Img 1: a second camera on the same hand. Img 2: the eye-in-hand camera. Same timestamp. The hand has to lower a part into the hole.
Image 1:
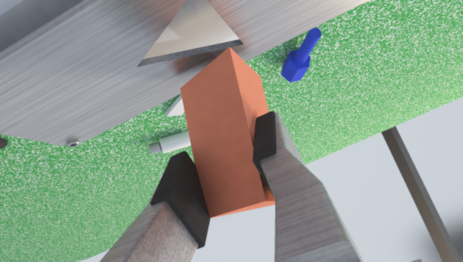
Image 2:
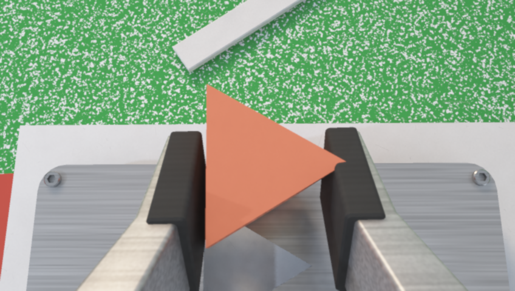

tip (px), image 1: (223, 72)
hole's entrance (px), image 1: (193, 36)
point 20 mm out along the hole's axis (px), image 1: (209, 85)
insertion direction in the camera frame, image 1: [-0.31, -0.90, 0.30]
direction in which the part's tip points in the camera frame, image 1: [-0.21, -0.94, 0.26]
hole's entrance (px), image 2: (239, 266)
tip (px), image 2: (239, 193)
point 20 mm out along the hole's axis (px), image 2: (235, 269)
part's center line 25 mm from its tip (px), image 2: (244, 183)
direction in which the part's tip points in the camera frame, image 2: [-0.10, 0.23, 0.97]
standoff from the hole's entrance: 6 mm
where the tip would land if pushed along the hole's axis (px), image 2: (240, 195)
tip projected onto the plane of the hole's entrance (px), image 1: (219, 60)

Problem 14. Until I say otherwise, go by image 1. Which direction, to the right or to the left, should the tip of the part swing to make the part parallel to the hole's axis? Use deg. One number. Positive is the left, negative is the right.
6

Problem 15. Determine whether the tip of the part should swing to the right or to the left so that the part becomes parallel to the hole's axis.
left

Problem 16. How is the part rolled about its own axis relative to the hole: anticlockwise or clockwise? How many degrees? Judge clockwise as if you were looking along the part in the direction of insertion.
anticlockwise, 1°

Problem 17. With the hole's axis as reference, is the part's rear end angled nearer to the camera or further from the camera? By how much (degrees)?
further, 2°

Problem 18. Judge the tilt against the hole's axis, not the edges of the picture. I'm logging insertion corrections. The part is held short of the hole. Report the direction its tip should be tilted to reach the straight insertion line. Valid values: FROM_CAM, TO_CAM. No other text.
FROM_CAM

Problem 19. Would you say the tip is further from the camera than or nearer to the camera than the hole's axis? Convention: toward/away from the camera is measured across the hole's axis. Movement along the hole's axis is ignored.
further

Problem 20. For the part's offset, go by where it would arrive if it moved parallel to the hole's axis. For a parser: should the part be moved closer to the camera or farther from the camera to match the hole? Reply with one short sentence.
It should be moved closer to the camera.
